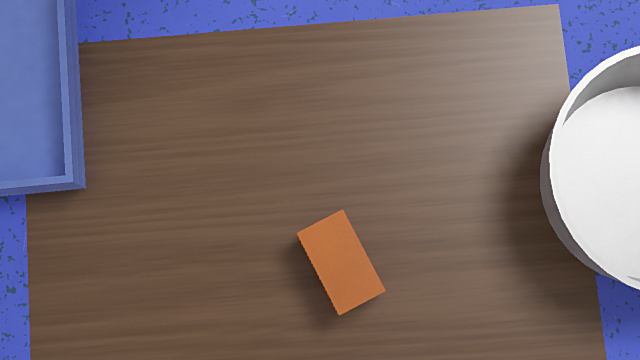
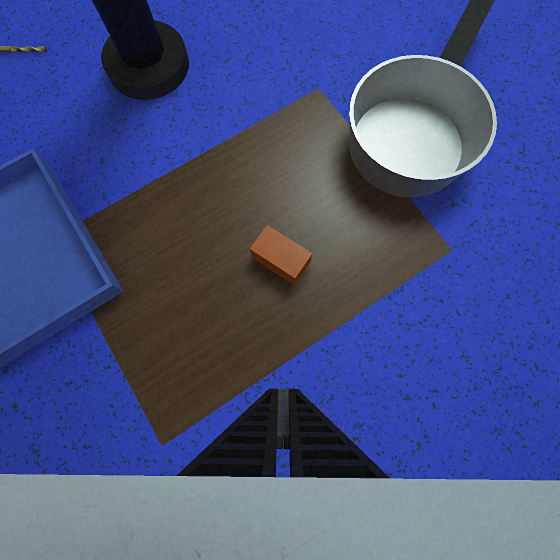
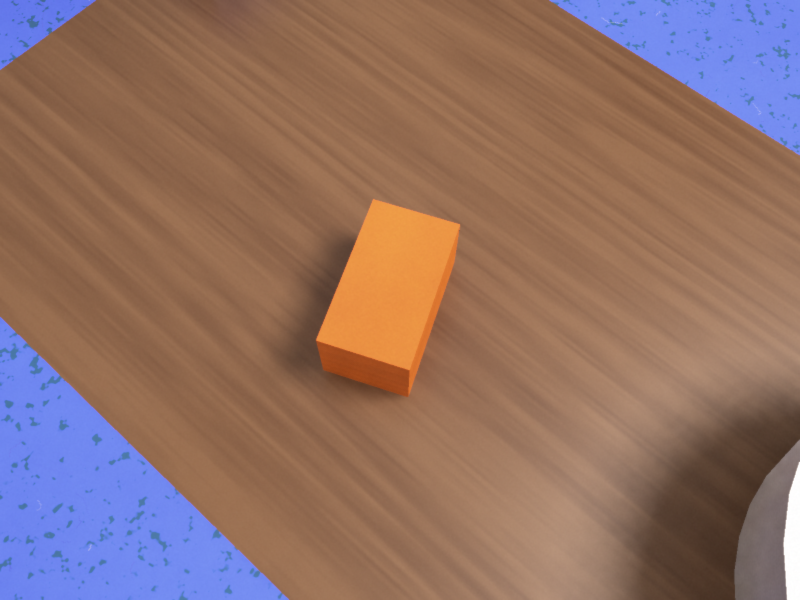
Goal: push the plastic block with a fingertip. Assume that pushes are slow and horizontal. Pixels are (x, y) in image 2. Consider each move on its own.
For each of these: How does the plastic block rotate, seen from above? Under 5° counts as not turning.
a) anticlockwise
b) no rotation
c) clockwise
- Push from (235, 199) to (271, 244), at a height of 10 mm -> b
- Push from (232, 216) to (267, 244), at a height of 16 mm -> b
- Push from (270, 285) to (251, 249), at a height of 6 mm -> c
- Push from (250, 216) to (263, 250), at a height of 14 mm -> a
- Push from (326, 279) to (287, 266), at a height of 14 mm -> c
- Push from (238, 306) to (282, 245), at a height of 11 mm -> c
